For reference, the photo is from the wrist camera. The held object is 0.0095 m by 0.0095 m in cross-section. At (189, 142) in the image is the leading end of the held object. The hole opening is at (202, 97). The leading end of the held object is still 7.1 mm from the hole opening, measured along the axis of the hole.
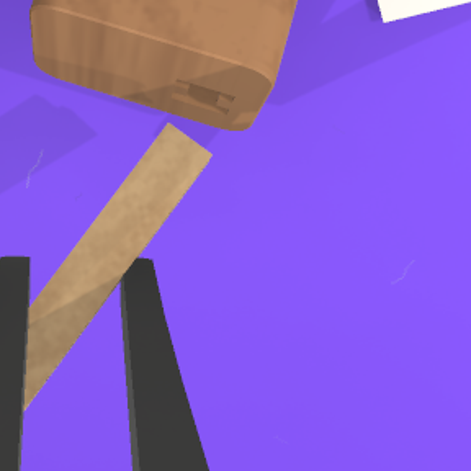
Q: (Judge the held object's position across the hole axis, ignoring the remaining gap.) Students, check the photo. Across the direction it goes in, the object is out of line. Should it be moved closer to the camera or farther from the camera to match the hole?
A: Closer
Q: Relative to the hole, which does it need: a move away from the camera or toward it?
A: toward
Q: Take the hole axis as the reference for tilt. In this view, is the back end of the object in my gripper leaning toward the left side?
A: Yes
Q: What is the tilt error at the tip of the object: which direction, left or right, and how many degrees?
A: Right, 20°
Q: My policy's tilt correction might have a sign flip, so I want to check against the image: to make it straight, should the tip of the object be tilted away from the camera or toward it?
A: The tip should be tilted away from the camera.
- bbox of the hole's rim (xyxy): [171, 80, 234, 113]
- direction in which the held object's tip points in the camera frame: [0.61, -0.79, 0.13]
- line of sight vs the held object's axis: 82 degrees
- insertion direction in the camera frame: [0.31, -0.90, 0.32]
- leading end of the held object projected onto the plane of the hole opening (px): (199, 106)
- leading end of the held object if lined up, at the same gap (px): (191, 133)
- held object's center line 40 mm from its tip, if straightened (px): (124, 361)
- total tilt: 22 degrees
